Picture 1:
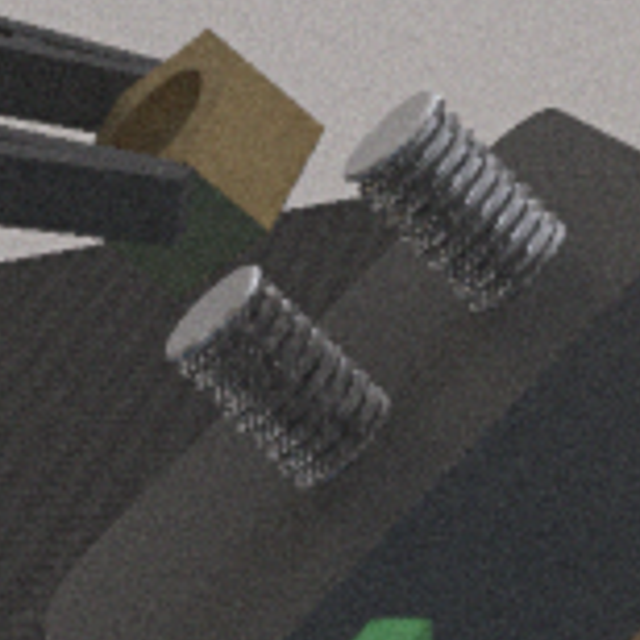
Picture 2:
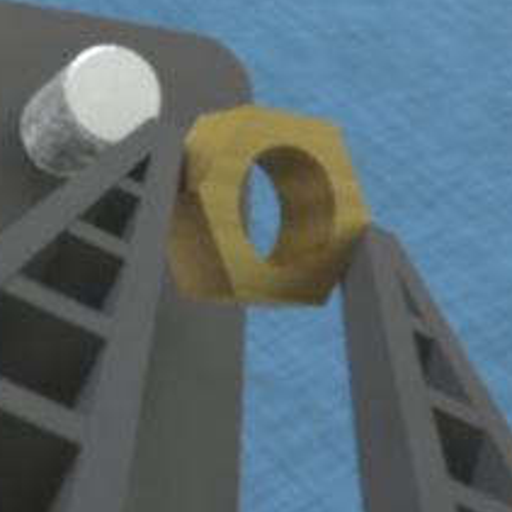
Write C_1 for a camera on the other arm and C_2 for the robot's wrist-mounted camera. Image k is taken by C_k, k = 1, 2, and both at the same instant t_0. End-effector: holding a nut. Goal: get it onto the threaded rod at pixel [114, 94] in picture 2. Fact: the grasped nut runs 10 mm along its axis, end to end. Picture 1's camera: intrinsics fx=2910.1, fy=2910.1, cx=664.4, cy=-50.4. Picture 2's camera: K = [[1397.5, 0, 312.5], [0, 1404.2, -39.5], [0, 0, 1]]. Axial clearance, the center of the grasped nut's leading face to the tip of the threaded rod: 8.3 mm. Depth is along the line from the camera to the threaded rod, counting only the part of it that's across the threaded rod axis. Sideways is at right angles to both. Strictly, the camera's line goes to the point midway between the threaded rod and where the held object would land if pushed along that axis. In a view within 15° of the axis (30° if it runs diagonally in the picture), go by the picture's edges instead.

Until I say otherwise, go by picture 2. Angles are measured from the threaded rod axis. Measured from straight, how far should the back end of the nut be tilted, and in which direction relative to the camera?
6°, toward the camera

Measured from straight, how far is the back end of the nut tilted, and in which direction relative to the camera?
6°, away from the camera

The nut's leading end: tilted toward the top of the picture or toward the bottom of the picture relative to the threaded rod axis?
Up

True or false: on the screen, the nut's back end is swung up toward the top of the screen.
False

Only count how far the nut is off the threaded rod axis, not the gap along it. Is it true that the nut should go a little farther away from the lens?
No

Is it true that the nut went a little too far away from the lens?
Yes

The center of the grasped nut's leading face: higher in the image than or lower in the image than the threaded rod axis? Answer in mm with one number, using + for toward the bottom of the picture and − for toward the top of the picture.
18
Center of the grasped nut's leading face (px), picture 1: (235, 196)
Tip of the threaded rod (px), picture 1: (387, 133)
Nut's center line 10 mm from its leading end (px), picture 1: (152, 128)
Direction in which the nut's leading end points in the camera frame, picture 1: [0.65, 0.62, 0.43]
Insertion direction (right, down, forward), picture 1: [0.66, 0.71, 0.25]
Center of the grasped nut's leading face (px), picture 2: (232, 213)
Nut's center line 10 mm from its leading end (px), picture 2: (286, 205)
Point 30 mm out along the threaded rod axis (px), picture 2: (219, 15)
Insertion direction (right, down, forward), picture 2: [-0.45, 0.33, 0.83]
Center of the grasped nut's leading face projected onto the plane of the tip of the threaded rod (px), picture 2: (203, 226)
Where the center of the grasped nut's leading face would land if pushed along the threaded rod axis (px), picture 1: (301, 261)

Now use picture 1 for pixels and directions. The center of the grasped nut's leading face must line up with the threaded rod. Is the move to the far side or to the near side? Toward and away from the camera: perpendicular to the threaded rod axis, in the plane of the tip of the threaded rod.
Far side

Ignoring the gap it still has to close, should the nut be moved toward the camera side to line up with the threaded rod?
No
